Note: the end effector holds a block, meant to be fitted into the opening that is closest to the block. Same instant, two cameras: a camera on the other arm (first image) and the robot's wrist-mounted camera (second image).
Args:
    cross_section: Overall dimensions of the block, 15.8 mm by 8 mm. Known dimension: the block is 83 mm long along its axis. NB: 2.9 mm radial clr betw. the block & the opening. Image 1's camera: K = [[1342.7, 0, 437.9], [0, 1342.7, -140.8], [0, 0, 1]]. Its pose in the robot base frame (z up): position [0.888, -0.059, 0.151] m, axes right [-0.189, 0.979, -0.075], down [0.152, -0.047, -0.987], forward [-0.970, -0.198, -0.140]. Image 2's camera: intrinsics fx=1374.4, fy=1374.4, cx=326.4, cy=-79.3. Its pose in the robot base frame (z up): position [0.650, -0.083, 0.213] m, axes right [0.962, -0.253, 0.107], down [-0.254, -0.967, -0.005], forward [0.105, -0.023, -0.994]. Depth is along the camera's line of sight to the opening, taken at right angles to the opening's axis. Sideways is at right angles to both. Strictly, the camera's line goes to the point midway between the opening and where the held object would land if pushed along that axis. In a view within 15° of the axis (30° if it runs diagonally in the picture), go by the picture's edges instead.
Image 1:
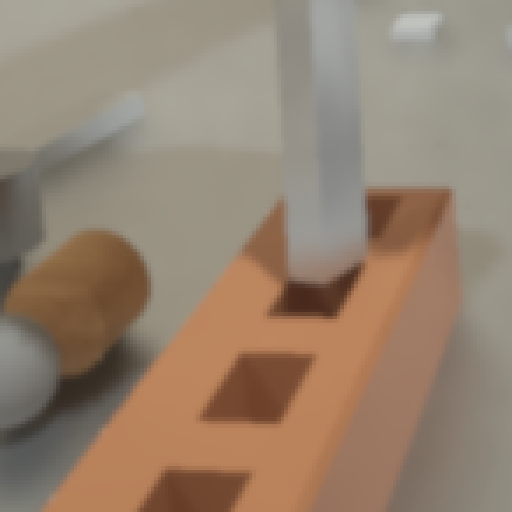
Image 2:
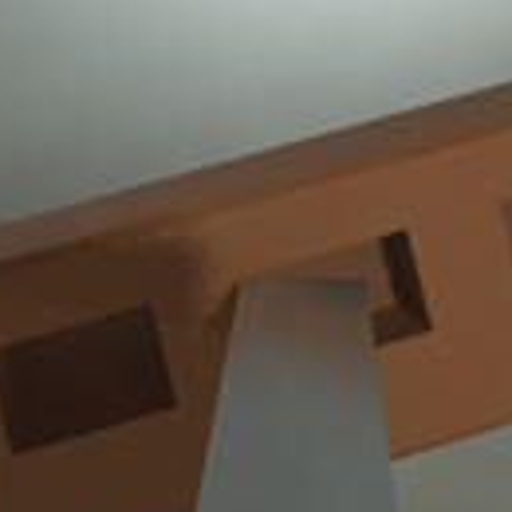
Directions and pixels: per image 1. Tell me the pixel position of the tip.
(329, 271)
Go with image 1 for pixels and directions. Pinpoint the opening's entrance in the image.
(316, 290)
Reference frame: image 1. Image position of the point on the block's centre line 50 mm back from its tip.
(315, 13)
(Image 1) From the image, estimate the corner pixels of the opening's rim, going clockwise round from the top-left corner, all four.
(298, 264), (365, 265), (337, 318), (264, 316)
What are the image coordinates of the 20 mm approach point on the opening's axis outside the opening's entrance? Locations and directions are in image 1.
(307, 189)
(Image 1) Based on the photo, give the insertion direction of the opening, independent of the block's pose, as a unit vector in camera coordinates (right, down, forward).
[0.08, 0.99, 0.14]
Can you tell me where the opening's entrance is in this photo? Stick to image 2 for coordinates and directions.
(340, 303)
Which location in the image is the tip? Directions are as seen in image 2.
(303, 307)
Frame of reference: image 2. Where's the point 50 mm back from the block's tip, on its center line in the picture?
(298, 468)
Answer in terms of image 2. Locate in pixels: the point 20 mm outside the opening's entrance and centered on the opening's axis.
(360, 350)
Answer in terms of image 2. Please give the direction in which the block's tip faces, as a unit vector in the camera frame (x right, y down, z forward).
[-0.01, -0.01, 1.00]
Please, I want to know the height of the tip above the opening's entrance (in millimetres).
1.6 mm
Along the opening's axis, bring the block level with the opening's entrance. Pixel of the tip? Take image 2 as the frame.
(301, 304)
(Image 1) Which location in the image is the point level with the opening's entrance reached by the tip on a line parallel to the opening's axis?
(330, 278)
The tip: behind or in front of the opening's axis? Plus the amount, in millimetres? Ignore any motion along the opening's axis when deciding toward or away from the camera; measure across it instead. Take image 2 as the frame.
In front, 1.8 mm
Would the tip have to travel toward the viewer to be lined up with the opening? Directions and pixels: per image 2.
No
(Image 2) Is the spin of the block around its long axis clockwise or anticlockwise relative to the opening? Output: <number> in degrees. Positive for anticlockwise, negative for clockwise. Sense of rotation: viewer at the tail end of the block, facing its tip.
-16.3
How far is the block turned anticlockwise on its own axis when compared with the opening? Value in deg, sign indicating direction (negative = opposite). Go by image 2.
-16.3
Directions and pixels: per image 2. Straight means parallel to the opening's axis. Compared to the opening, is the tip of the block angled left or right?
Right.
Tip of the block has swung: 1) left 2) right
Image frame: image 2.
2
